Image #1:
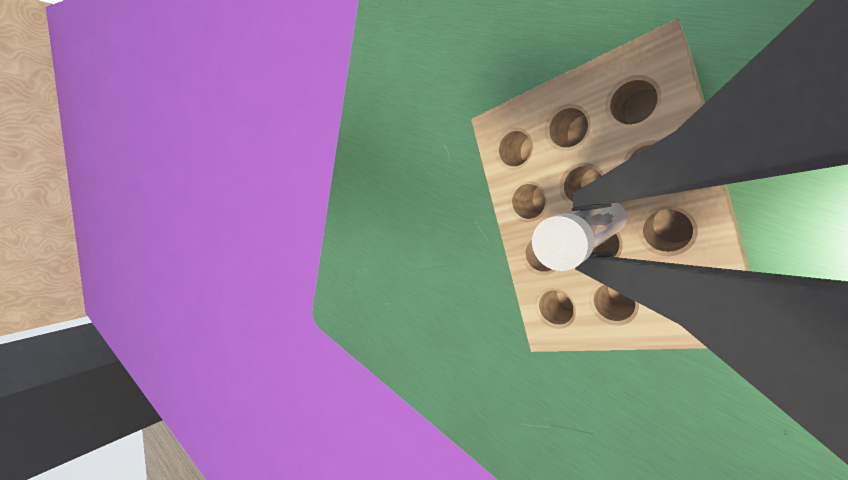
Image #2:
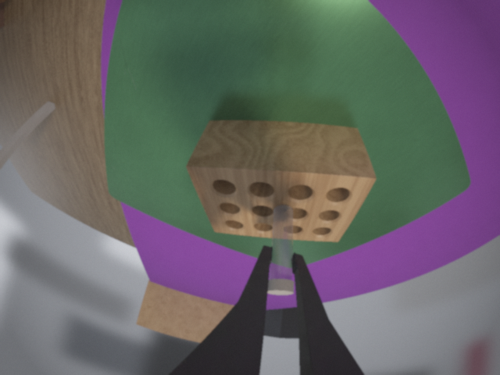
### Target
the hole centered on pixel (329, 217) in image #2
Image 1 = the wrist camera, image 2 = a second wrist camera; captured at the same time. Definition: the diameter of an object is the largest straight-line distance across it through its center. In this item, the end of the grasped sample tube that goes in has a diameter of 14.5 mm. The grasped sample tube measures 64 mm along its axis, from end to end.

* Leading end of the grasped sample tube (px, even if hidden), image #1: [609, 217]
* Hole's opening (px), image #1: [612, 303]
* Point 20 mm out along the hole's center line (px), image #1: [601, 316]
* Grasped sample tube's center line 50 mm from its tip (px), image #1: [572, 236]
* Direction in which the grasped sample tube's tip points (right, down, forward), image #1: [0.62, -0.18, 0.77]
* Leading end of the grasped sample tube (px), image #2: [283, 209]
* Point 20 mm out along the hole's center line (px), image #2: [330, 239]
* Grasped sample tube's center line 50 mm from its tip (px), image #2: [281, 272]
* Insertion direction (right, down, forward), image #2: [0.15, -0.77, 0.62]
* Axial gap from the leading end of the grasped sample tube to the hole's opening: 0.0004 m
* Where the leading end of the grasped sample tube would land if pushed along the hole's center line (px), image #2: [283, 208]
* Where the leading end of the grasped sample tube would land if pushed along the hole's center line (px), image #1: [609, 217]
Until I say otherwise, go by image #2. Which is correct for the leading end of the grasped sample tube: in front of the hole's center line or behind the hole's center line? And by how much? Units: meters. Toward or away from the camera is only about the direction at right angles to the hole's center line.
In front, 0.0140 m
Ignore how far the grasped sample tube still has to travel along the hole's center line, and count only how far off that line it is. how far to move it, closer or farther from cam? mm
farther, 14.0 mm
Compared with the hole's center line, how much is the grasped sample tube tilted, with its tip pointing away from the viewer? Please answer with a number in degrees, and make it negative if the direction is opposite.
-1
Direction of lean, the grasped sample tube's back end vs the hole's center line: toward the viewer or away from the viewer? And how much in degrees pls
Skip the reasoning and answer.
Away, 1°
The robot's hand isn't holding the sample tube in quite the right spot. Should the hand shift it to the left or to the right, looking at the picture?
It should shift it to the right.
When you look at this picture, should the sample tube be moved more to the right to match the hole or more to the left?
right
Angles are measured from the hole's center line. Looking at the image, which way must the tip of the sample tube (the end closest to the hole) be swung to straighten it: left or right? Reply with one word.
right
